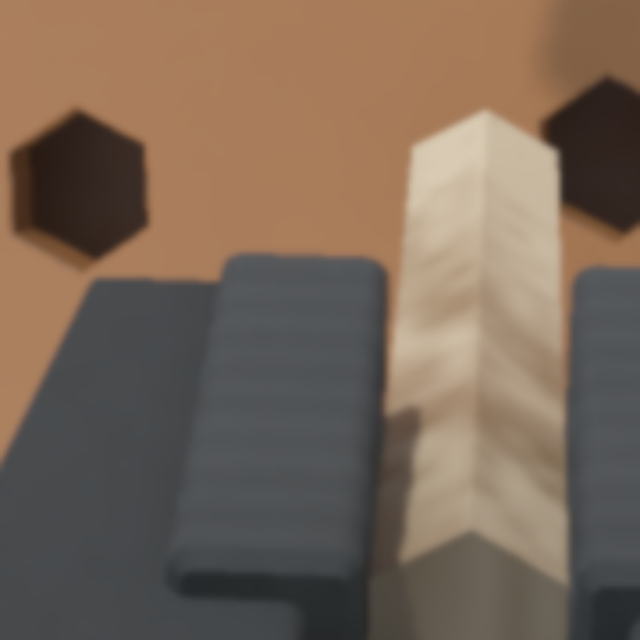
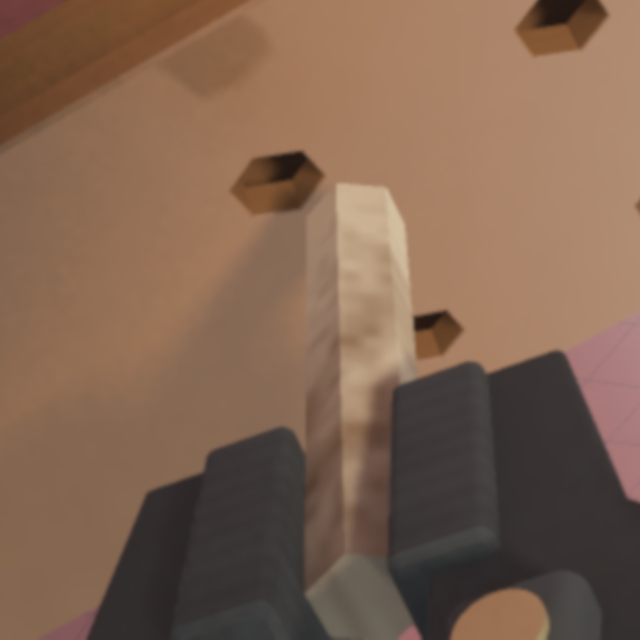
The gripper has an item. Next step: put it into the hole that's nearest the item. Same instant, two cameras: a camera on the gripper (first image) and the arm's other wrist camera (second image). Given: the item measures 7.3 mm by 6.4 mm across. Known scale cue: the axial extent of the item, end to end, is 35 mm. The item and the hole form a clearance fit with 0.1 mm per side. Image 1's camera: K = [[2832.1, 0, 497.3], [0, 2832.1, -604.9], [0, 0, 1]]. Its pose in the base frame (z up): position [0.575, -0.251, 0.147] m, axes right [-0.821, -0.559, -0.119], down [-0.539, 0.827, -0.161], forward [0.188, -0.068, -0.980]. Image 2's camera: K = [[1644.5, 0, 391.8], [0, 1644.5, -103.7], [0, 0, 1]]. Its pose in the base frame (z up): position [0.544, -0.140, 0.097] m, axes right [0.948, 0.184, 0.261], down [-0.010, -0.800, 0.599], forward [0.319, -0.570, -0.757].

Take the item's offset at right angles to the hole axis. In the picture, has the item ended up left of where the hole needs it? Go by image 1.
Yes
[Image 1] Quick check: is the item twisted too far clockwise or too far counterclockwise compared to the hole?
clockwise
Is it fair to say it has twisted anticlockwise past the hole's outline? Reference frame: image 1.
No
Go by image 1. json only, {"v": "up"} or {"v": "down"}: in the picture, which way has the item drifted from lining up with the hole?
{"v": "down"}
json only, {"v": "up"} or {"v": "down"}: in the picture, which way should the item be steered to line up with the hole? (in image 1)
{"v": "up"}
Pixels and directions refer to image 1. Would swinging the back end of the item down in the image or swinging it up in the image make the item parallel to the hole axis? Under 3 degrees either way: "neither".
Up
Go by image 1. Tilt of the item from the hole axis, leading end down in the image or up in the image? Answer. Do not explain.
Up
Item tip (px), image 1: [483, 189]
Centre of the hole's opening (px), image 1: [612, 159]
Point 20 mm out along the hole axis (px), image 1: [573, 211]
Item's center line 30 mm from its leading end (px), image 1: [470, 556]
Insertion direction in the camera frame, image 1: [0.12, 0.16, 0.98]
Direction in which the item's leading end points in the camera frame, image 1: [0.01, -0.14, 0.99]
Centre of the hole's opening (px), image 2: [277, 184]
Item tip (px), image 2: [355, 220]
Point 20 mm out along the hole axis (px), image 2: [337, 396]
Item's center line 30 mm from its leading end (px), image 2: [368, 532]
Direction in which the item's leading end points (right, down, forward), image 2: [-0.04, -0.42, 0.91]
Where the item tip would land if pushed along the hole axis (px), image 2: [332, 150]
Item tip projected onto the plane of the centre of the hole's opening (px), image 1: [502, 171]
